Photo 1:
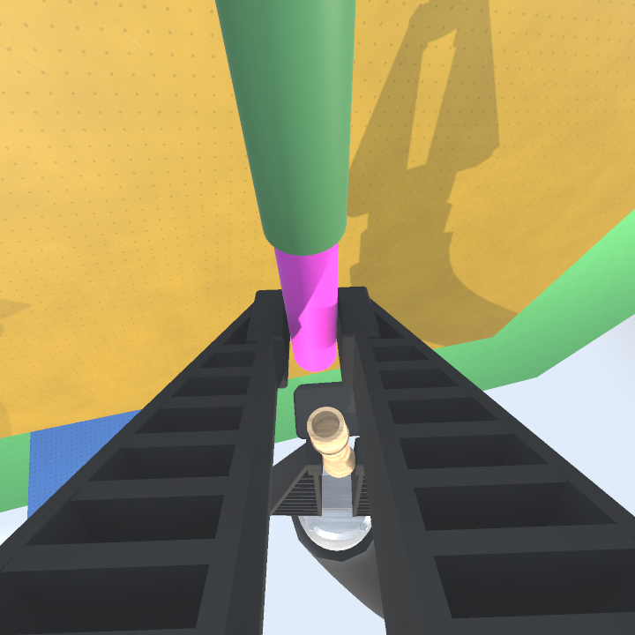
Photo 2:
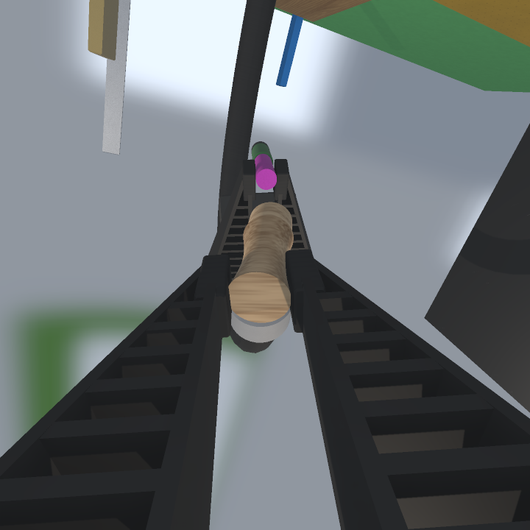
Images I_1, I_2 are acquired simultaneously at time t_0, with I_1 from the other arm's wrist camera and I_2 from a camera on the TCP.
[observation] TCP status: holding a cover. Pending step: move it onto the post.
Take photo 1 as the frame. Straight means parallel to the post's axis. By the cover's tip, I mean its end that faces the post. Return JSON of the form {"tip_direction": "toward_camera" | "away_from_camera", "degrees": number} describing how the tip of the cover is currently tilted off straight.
{"tip_direction": "away_from_camera", "degrees": 7}

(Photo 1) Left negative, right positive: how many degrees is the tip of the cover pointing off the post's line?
-8°

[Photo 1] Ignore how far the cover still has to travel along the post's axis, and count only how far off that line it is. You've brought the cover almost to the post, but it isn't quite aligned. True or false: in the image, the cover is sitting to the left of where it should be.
False

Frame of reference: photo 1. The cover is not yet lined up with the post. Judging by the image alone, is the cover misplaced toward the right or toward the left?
Toward the right
